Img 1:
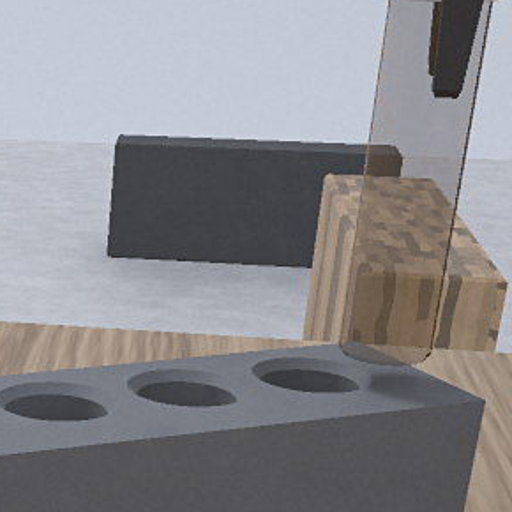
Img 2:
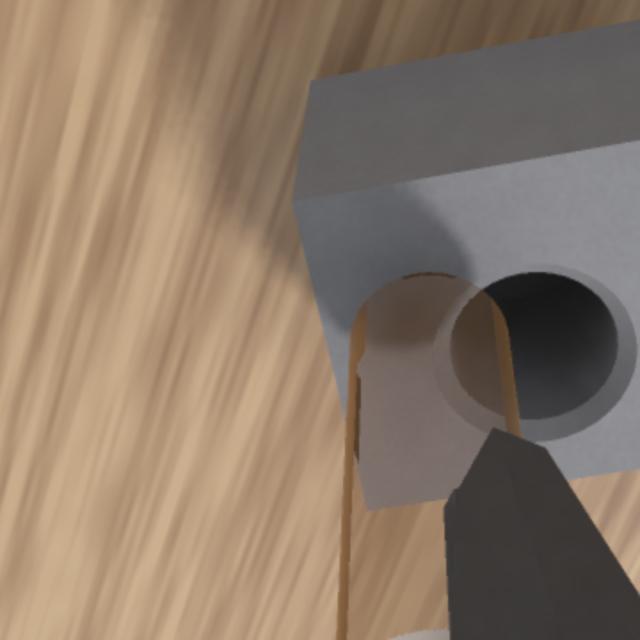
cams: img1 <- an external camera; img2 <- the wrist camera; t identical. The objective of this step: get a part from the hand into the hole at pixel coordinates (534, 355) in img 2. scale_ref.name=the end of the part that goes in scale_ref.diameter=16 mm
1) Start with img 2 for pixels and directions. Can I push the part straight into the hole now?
Not yet. Move the part 10.7 mm to the right and 5.6 mm further from the camera. Then guide it straight in.
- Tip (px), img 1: (384, 353)
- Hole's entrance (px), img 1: (310, 374)
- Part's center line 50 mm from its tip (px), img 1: (431, 59)
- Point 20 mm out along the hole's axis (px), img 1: (326, 265)
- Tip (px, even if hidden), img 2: (429, 339)
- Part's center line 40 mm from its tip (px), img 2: (438, 572)
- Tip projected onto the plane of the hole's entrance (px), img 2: (428, 316)
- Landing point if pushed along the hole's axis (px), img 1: (379, 380)
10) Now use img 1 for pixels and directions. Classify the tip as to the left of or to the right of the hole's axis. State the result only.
Right
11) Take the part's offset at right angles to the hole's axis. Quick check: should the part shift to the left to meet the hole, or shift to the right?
It should shift to the left.
